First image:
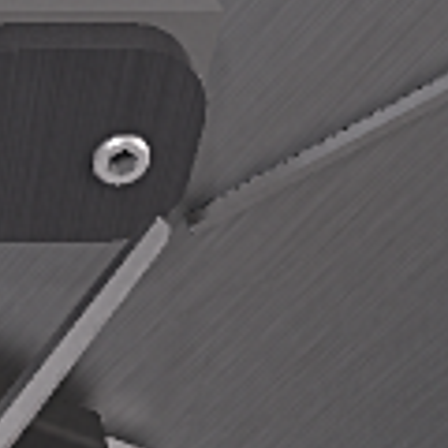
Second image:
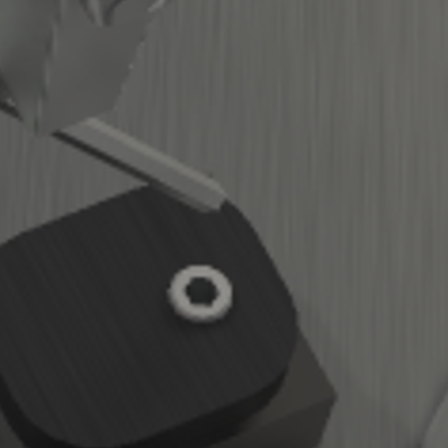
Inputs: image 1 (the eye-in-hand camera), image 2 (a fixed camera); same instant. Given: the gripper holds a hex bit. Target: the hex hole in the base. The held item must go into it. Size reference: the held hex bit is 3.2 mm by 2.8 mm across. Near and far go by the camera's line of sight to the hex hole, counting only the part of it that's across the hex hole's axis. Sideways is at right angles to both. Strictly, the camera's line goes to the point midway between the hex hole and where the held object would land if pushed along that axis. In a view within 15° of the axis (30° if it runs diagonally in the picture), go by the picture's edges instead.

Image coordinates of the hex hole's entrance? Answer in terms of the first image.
x=122, y=163

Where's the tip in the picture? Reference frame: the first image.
x=157, y=228

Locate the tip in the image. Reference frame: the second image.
x=211, y=197

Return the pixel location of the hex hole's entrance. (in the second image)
x=201, y=291

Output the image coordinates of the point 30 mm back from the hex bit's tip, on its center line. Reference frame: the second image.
x=83, y=132

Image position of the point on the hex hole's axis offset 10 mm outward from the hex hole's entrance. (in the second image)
x=214, y=246

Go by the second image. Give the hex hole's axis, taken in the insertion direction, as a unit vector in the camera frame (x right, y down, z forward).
[0.00, 0.47, 0.88]

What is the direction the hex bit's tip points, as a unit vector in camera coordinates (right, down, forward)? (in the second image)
[0.51, 0.21, 0.83]

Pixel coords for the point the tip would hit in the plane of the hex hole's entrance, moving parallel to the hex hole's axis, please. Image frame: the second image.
x=190, y=272

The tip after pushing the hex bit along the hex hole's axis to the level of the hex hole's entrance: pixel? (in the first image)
x=126, y=145

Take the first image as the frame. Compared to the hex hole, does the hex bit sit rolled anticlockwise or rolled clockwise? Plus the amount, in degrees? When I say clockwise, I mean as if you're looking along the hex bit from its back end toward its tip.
Hard to tell from this view: probably between 9° clockwise and 21° anticlockwise. A closer look or another angle would help.

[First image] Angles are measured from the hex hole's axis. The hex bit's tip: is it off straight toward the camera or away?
Away, by 17°.

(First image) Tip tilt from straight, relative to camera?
17° away from the camera.

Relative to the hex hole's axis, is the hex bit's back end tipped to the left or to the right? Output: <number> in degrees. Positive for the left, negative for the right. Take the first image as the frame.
+29

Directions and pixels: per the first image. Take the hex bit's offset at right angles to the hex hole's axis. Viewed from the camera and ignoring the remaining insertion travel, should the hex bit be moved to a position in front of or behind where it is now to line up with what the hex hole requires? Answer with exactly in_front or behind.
behind

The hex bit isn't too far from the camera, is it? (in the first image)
No, it isn't.
